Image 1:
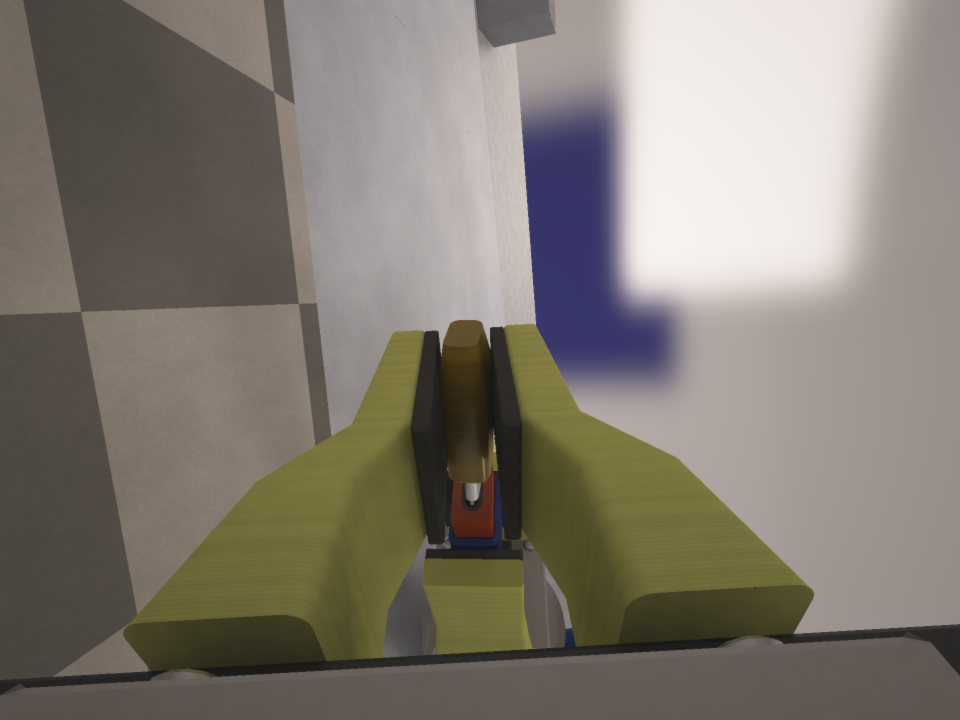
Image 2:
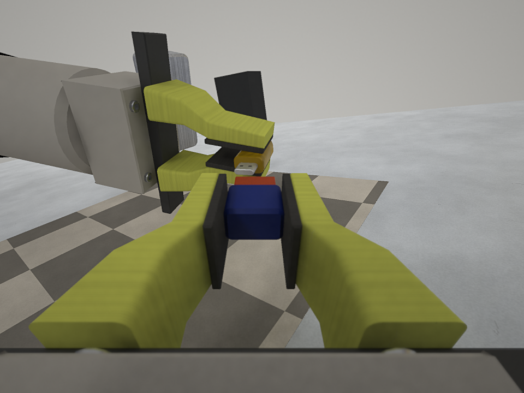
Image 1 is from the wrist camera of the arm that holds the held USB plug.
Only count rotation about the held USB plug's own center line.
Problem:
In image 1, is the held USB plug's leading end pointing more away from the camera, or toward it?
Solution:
Away
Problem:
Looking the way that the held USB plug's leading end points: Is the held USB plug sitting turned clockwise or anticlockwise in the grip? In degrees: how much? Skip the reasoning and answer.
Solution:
Clockwise, 9°
